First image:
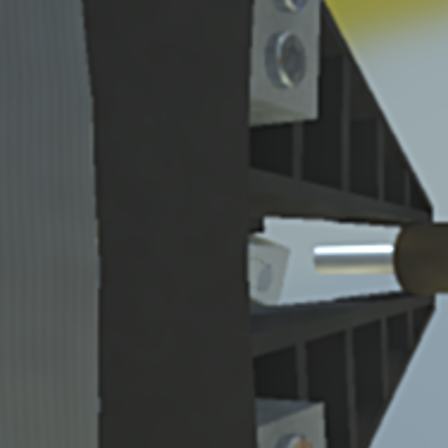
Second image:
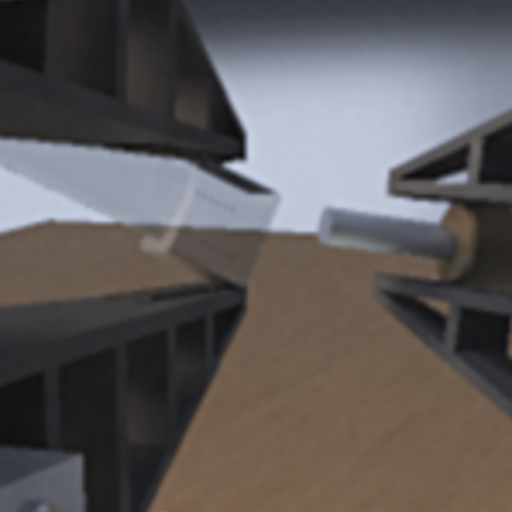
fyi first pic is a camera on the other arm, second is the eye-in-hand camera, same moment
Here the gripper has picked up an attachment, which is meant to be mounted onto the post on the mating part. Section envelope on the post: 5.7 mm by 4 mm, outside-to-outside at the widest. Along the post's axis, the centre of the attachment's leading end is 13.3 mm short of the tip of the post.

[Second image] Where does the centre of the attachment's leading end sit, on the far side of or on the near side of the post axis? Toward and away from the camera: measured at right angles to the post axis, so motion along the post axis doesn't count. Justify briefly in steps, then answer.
The second image: leading end at (247, 239), post at (324, 225)
The first image: leading end at (265, 278), post at (320, 260)
Let g be the gap along the axis, d the offset away from the second image's camera, and s the offset downward in the second image
s ≈ 3.6 mm
In the second image it looks 10.4 mm out along the axis: 0.9 g + 0.44 d - 0.01 s = 10.4
In the first image it looks 12.1 mm out along the axis: 0.74 g - 0.67 d = 12.1
Solving: g = 13.3 mm, d = -3.4 mm
Answer: Near side
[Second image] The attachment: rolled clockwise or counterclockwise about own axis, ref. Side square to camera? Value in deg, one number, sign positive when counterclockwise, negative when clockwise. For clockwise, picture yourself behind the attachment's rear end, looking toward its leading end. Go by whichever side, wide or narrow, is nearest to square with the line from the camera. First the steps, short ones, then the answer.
Across its leading end, its midline runs from (228, 285) to (266, 194)
Square to the camera, that would run from (225, 284) to (269, 195)
So it's rolled about 9° counterclockwise
Answer: 9
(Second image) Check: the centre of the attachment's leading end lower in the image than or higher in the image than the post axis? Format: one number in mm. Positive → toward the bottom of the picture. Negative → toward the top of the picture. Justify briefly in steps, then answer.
Leading end at (247, 239), post at (324, 225)
Gap along the axis ≈ 13.3 mm
Pushed straight on, it lands at (331, 250)
Its miss has a component of 24.2 px toward the bottom of the picture
Scale that way ≈ 6.77 px/mm
Offset = 24.2 / 6.77 = 3.6 mm
Answer: 3.6
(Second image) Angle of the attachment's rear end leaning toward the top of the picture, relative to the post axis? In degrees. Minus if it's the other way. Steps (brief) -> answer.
Leading end at (247, 239)
30 mm back along its center line: (56, 147)
If it were straight, that would be at (37, 213)
The difference has a component of 67.4 px toward the top of the picture
At about 7.63 px/mm, that's 67.4 / 7.63 = 8.8 mm
Its rear end leans asin(8.8 / 30) = 17° that way, so its leading end points toward the bottom of the picture
Answer: 17
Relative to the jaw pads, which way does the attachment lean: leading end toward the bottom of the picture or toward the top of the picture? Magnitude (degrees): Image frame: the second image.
24° down
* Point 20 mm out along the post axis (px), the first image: (255, 262)
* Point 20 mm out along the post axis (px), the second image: (198, 207)
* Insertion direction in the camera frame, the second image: [0.87, 0.11, 0.49]
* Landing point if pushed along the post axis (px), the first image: (309, 278)
